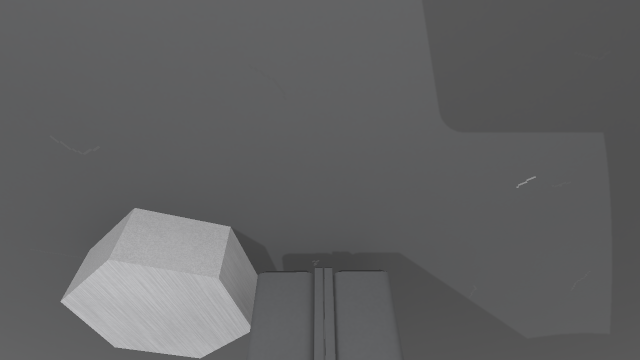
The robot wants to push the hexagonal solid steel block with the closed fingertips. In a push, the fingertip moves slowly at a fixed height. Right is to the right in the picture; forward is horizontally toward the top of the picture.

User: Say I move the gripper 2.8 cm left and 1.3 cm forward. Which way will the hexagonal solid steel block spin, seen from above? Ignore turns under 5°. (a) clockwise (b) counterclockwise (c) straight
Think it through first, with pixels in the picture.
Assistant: The push goes from [324, 291] to [204, 260].
In the picture, it goes mostly left.
The center of mass is at [170, 289].
The push's line passes above the center of mass.
Pushing left, above the center of mass, turns it counterclockwise.
Answer: b
